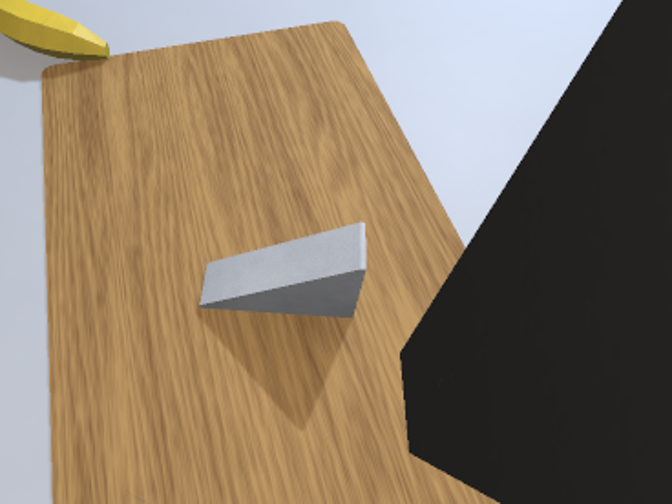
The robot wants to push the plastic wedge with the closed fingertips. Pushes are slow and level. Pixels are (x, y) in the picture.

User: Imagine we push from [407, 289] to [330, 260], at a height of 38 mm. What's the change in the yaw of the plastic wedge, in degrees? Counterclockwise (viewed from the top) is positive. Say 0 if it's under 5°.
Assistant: 0
